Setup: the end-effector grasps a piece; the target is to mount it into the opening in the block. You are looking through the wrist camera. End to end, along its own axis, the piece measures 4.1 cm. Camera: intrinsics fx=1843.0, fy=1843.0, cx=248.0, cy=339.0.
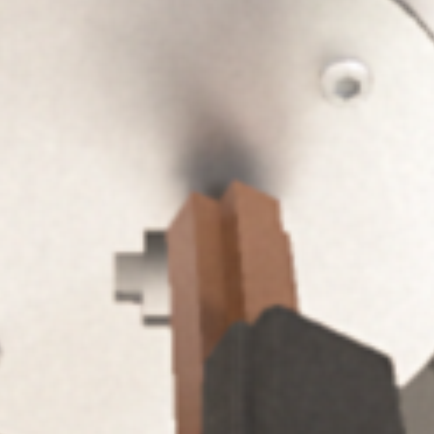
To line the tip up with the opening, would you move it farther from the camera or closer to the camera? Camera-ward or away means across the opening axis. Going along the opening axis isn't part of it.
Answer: farther
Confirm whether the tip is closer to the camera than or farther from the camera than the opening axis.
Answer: closer
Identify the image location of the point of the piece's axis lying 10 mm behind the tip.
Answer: [234, 301]
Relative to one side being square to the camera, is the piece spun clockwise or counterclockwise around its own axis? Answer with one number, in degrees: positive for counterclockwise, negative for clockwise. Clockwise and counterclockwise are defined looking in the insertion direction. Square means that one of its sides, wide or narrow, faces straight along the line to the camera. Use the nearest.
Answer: -33
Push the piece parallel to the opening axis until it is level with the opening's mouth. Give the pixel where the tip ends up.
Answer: [229, 209]
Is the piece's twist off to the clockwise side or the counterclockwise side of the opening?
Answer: clockwise
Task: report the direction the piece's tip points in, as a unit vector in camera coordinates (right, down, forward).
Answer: [-0.06, -0.63, 0.77]
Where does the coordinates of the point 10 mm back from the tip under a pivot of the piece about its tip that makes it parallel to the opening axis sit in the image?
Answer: [227, 301]
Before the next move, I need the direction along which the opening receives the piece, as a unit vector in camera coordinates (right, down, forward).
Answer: [0.00, -0.63, 0.77]
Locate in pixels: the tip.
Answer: [228, 230]
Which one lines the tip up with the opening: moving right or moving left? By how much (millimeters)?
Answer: left, 4.7 mm
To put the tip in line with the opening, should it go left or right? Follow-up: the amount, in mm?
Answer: left, 4.7 mm
